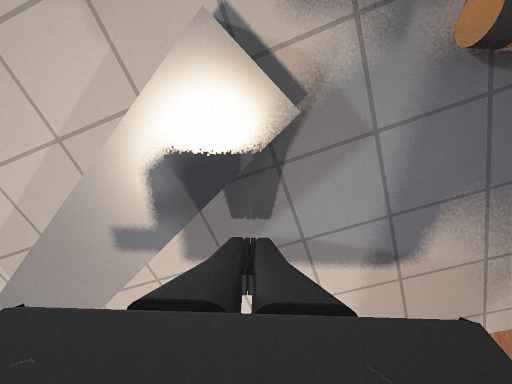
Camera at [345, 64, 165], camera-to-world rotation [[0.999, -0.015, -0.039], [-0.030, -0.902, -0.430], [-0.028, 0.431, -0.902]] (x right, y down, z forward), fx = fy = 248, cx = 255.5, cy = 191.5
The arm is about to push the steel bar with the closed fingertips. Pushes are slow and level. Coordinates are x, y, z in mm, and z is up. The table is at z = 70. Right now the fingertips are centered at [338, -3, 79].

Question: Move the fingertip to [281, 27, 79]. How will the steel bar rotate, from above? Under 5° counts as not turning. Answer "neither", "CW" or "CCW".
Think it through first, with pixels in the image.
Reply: The push goes from [250, 247] to [99, 185].
In the image, it goes mostly left.
The center of mass is at [119, 223].
The push's line passes above the center of mass.
Pushing left, above the center of mass, turns it counterclockwise.
Answer: CCW
